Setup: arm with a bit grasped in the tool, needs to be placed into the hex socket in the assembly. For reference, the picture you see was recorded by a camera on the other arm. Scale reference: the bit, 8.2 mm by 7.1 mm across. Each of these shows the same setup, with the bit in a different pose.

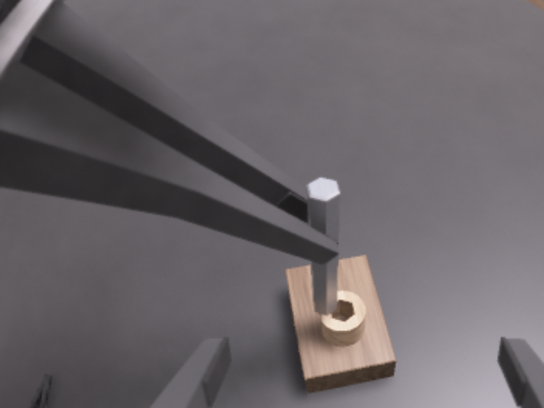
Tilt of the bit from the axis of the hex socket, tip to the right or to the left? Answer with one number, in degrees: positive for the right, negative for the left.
-3
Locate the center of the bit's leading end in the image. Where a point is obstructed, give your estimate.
(324, 305)
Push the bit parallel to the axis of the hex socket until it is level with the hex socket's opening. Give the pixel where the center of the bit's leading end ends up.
(325, 308)

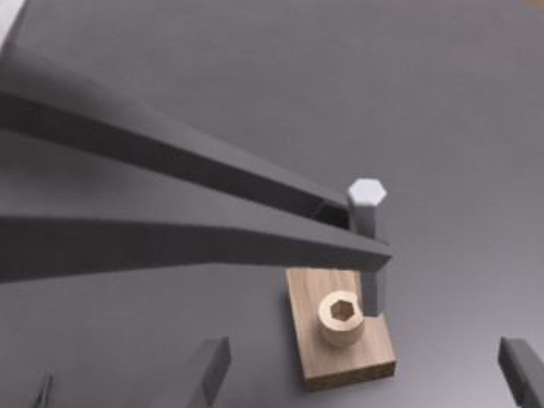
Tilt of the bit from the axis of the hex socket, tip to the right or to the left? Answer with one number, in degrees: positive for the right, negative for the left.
3
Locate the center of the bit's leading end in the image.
(371, 306)
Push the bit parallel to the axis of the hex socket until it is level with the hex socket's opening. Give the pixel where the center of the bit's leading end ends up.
(370, 325)

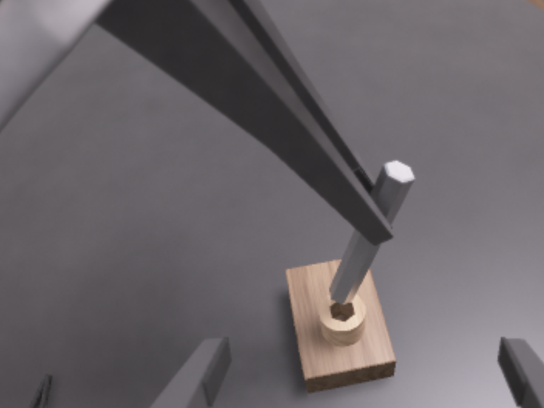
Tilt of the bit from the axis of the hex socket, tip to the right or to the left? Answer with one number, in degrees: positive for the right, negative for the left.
-18
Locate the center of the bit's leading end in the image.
(340, 295)
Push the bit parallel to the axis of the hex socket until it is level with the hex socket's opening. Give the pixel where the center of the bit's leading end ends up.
(341, 304)

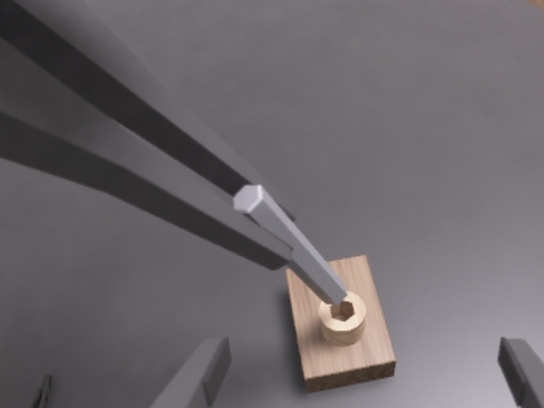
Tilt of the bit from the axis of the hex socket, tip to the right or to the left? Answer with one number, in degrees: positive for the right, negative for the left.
21
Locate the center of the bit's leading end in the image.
(335, 294)
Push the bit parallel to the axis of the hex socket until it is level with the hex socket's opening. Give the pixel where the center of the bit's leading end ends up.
(337, 313)
